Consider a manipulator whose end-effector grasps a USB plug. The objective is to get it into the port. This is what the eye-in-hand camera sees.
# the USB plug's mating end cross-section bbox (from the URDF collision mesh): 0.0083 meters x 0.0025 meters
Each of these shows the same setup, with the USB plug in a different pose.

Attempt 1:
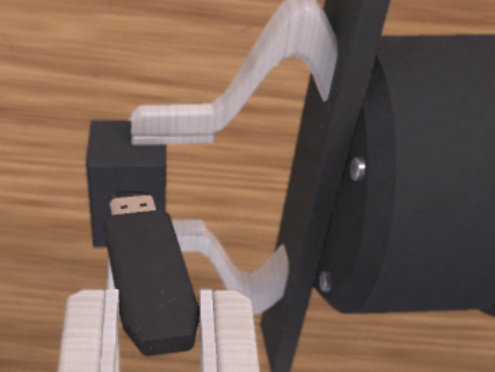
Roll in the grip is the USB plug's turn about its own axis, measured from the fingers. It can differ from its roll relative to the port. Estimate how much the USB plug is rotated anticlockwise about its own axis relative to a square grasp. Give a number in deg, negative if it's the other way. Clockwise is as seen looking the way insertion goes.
0

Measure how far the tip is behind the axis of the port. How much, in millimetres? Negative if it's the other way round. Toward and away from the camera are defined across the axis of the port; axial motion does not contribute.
-18.0

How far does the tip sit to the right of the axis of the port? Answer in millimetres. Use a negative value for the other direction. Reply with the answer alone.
0.1

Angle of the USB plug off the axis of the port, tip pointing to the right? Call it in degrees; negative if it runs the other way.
-10
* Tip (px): (131, 201)
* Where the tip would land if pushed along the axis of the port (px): (134, 130)
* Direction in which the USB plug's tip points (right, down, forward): [-0.15, -0.68, 0.71]

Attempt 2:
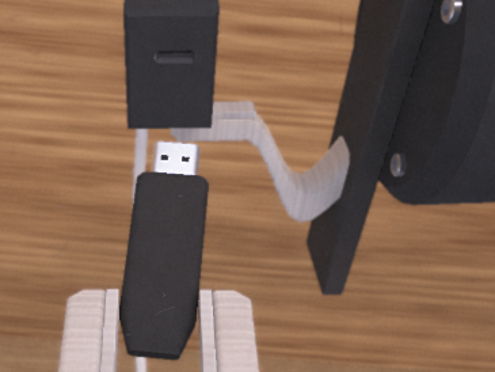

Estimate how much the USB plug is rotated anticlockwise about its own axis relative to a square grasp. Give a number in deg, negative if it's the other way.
1

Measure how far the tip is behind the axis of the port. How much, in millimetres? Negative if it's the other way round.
2.4

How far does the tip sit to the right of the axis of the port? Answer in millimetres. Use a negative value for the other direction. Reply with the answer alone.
-0.1

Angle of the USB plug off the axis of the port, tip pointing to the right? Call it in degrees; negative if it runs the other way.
7
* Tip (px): (176, 145)
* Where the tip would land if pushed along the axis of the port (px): (175, 68)
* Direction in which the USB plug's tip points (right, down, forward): [0.11, -0.94, 0.33]

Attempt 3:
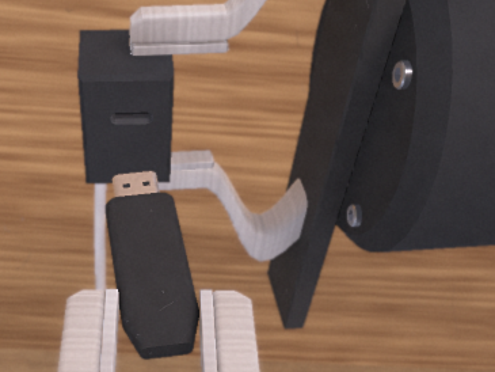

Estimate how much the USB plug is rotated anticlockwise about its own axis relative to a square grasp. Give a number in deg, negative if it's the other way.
0

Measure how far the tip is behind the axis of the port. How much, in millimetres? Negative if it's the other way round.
2.0

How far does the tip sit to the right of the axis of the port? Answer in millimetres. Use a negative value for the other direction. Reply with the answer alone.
0.0

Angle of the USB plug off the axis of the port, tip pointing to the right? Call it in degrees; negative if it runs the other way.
-6
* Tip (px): (134, 176)
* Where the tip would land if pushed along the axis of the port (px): (132, 126)
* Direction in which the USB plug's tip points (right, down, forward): [-0.14, -0.81, 0.57]

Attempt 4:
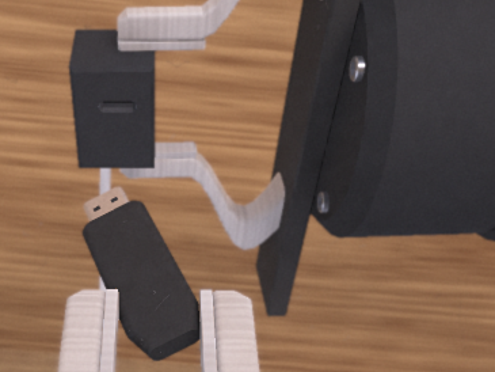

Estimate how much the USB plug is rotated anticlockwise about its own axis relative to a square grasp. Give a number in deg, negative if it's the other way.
19

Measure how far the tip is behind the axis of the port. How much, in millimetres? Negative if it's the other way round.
-0.6

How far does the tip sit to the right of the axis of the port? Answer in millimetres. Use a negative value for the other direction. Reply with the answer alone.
-1.4

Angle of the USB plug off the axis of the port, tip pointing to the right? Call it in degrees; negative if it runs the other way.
-20
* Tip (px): (102, 198)
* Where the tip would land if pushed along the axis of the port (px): (111, 103)
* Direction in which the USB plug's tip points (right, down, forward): [-0.32, -0.69, 0.65]
